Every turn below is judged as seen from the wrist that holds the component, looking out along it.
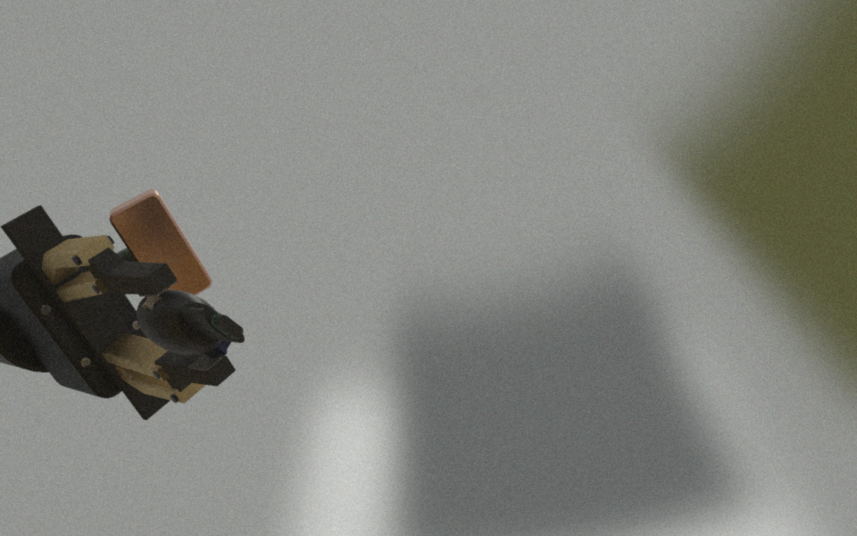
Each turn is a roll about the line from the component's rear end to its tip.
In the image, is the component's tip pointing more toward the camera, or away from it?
toward
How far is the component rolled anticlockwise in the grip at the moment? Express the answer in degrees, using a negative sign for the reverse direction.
-20
